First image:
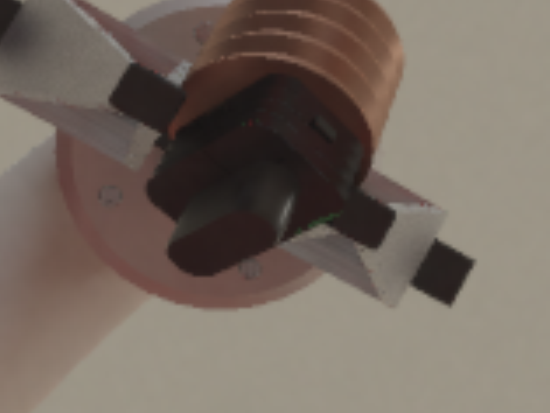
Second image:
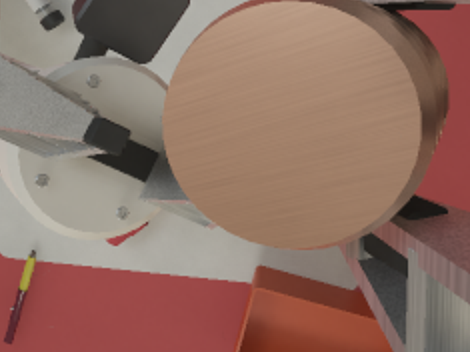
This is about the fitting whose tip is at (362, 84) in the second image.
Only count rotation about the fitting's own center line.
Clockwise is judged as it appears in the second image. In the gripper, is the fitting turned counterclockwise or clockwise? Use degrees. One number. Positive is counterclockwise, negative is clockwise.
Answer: 19
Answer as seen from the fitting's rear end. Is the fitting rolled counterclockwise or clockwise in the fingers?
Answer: counterclockwise
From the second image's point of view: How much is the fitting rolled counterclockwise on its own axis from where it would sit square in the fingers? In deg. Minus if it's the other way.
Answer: 19
